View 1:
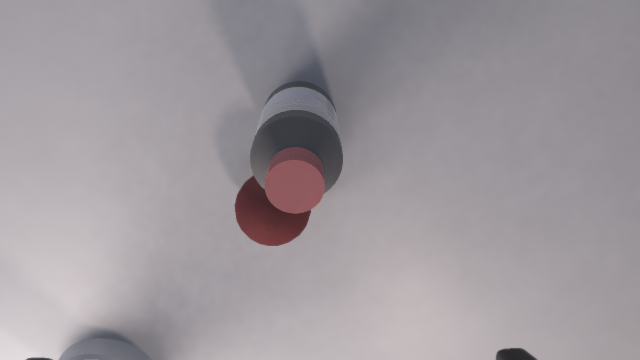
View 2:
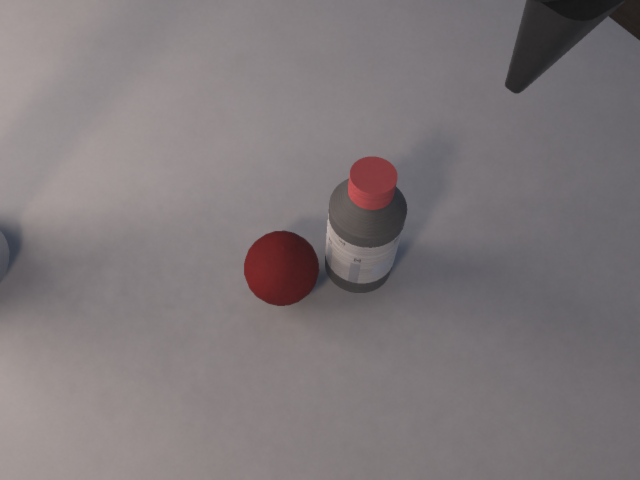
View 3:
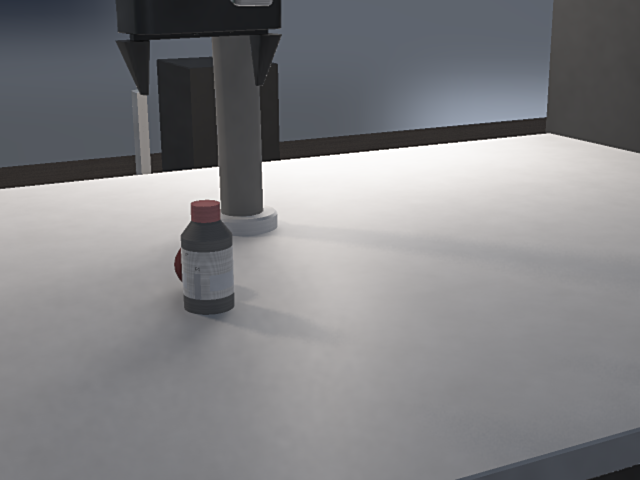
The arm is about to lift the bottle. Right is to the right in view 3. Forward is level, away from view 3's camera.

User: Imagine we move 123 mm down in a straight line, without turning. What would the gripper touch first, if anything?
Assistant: Nothing
